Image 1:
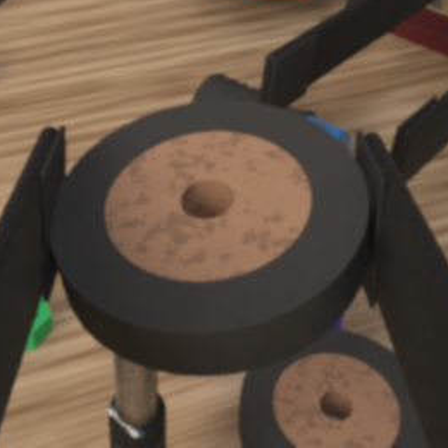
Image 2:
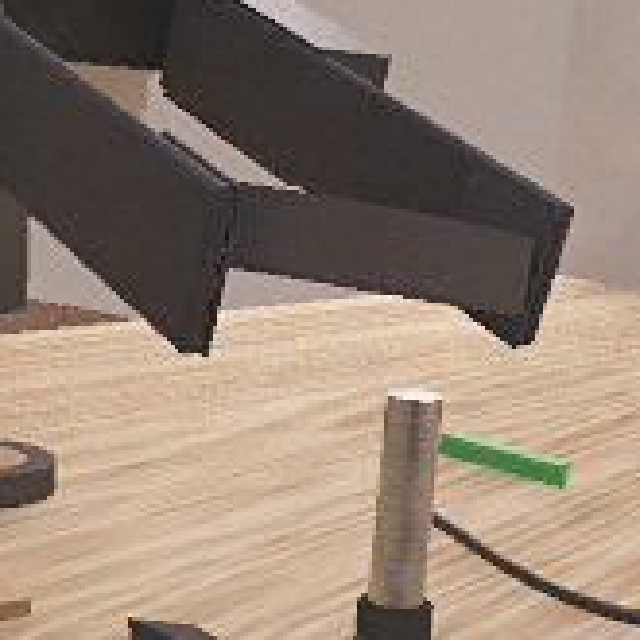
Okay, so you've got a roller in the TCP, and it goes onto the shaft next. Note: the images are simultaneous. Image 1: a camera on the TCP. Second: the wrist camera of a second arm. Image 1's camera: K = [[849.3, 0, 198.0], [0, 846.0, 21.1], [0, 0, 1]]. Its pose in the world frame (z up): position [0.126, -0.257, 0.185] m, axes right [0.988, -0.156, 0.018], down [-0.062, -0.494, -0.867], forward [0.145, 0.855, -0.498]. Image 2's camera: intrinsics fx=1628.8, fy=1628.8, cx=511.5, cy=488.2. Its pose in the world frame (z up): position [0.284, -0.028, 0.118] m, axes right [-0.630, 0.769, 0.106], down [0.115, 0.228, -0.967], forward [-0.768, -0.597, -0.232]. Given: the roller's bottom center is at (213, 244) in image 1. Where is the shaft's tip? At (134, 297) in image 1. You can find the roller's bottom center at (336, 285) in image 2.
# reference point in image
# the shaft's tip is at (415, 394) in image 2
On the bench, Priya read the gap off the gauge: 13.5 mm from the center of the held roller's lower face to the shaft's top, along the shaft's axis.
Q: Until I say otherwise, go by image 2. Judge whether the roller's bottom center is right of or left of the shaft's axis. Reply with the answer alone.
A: left
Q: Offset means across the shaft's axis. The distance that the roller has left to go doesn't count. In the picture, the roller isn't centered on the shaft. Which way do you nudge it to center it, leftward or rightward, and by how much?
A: Rightward, 10.7 mm
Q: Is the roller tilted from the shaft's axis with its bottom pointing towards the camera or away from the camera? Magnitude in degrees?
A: towards, 7°
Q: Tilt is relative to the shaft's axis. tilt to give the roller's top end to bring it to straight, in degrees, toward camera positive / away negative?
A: +7°
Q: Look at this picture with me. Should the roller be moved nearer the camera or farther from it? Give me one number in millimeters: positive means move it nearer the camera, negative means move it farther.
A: -5.9 mm
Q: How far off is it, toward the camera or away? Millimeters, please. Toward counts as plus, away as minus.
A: +5.9 mm
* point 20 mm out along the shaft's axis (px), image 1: (131, 200)
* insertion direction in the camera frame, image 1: [-0.02, 0.87, 0.50]
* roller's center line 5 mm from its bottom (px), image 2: (343, 243)
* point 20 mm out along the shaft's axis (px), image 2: (430, 235)
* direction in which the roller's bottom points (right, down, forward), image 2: [-0.17, 0.98, 0.11]
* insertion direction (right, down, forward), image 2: [-0.11, 0.97, 0.23]
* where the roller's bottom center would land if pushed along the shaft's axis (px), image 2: (328, 395)
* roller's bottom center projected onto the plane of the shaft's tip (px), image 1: (211, 308)
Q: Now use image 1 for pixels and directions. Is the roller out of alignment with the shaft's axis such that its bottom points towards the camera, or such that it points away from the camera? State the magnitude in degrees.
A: away, 3°
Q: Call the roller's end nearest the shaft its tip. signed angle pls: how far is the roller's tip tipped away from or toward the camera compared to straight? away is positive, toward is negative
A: +3°
